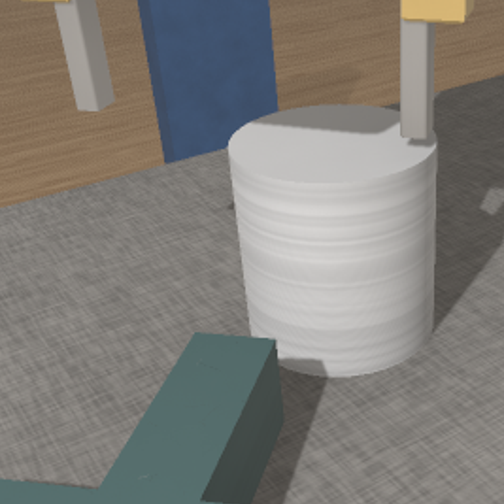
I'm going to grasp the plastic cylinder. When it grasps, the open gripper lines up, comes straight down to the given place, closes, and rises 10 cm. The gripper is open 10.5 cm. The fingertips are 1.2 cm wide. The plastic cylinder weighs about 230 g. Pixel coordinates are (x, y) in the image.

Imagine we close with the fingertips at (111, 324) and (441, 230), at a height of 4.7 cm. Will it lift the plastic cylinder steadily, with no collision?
No
